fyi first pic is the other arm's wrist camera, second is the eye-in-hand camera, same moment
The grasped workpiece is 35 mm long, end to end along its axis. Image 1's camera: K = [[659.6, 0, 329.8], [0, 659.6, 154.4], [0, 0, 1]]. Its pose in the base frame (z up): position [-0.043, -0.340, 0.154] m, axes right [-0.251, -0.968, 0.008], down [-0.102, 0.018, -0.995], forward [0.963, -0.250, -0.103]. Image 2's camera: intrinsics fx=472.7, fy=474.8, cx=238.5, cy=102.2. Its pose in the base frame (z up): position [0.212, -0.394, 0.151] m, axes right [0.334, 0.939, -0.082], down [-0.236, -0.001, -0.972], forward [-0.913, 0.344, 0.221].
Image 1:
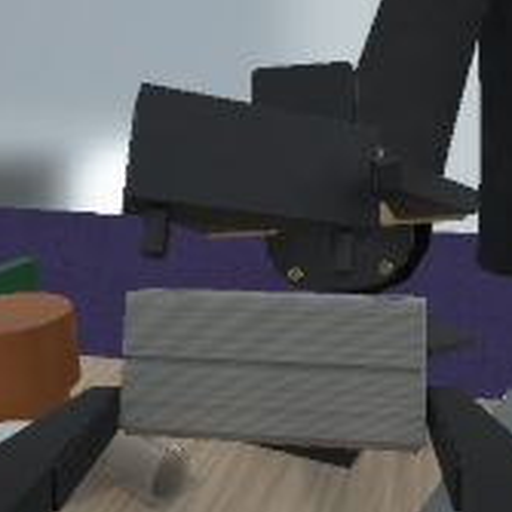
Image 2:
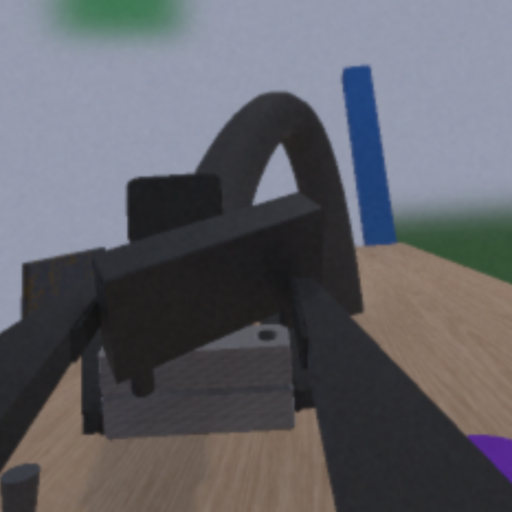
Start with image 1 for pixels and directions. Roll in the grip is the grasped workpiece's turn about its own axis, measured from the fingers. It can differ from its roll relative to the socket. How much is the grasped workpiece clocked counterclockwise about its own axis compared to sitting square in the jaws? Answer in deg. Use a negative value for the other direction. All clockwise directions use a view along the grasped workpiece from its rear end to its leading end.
31.3

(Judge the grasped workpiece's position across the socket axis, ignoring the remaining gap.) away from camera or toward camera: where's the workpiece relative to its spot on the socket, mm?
away from camera, 17.3 mm

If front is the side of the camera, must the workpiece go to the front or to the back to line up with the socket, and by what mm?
To the front, 17.3 mm.

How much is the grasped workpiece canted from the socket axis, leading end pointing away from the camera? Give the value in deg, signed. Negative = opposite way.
-15.1

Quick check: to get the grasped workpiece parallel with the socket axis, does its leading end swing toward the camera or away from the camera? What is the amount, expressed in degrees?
Away, 15.1°

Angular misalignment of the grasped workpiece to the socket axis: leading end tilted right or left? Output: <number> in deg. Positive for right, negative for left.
-0.4

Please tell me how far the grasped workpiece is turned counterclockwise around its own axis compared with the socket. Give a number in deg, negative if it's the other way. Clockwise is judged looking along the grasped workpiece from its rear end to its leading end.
30.4
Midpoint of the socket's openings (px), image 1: (278, 294)
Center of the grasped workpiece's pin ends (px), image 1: (253, 267)
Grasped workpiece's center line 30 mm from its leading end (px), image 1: (259, 134)
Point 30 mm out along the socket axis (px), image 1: (283, 130)
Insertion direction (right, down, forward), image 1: [-0.02, 0.99, -0.14]
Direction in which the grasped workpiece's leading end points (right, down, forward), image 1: [0.00, 0.92, -0.39]
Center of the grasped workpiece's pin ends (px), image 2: (221, 353)
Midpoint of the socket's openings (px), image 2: (195, 339)
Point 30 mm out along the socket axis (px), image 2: (188, 233)
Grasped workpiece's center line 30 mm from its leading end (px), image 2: (217, 247)
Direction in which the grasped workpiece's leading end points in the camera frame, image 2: [0.02, 0.96, 0.27]
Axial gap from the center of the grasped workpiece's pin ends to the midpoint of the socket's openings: 4.2 mm
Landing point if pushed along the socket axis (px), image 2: (223, 370)
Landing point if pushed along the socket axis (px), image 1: (252, 288)

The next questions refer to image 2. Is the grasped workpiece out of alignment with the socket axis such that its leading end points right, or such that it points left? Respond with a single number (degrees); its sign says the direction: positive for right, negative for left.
-1.0
